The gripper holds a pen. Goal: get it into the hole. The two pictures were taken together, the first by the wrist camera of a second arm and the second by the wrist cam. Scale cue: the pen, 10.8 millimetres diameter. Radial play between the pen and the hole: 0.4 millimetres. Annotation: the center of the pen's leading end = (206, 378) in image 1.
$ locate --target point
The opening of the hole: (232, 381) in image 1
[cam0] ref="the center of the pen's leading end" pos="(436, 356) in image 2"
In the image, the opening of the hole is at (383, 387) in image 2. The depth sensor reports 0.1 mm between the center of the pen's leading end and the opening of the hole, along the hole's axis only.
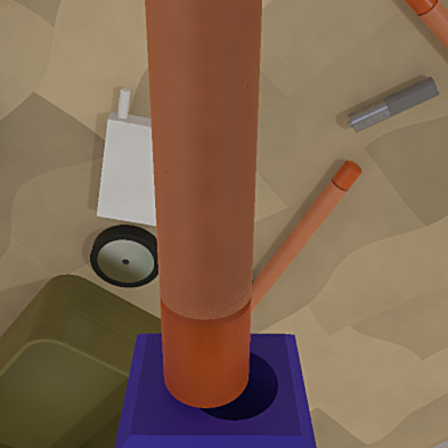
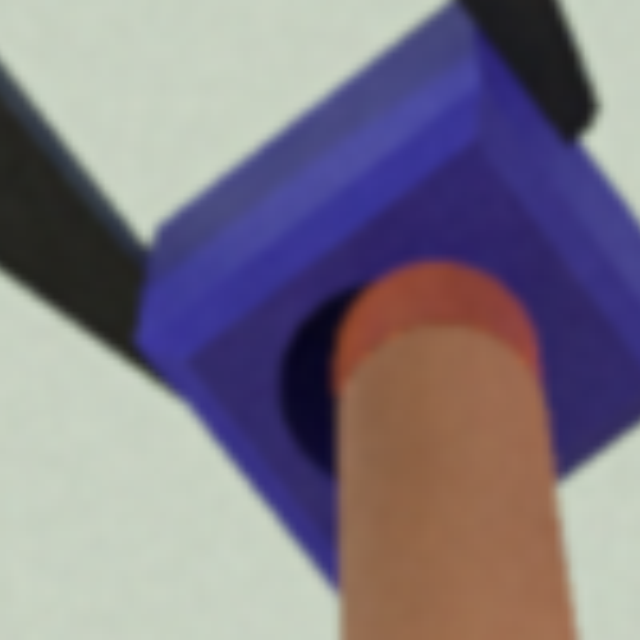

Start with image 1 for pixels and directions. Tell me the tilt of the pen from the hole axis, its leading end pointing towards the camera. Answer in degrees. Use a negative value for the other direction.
0

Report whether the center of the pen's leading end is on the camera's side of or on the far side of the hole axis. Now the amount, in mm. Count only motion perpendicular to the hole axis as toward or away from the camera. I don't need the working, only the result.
far side, 0.3 mm
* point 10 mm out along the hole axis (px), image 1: (233, 319)
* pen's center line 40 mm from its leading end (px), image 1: (204, 69)
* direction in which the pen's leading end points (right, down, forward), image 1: [0.00, 0.91, 0.41]
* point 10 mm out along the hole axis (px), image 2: (385, 438)
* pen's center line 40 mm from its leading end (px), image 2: (454, 581)
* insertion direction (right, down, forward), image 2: [-0.01, -0.44, 0.90]
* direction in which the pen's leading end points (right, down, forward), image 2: [-0.01, -0.44, 0.90]
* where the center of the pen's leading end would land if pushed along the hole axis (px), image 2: (436, 356)
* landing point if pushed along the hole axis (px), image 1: (206, 379)
